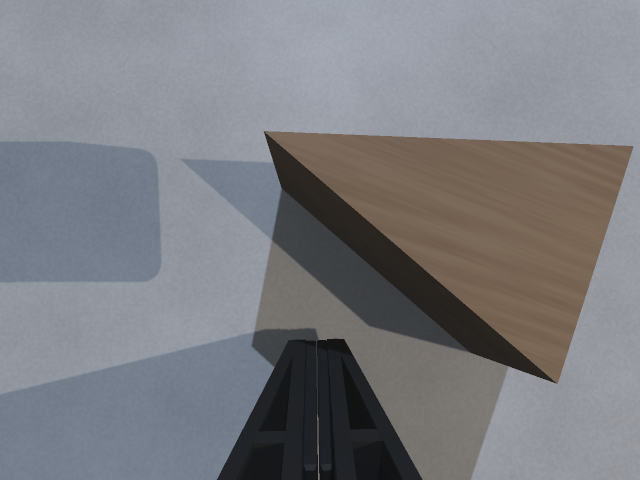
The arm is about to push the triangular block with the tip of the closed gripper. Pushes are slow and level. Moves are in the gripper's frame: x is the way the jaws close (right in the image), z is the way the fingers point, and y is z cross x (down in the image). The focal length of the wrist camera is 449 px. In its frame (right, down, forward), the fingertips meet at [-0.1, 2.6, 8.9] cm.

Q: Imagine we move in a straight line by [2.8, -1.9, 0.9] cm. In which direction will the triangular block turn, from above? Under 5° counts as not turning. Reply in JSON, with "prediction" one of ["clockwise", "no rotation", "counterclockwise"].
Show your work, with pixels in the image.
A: The push goes from [316, 370] to [449, 261].
In the image, it goes mostly right.
The center of mass is at [448, 233]. Projected to the push's height, it's at [431, 241].
The push's line passes below the center of mass.
Pushing right, below the center of mass, turns it counterclockwise.
Answer: {"prediction": "counterclockwise"}

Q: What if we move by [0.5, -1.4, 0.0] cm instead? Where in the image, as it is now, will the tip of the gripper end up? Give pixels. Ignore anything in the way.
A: [343, 304]
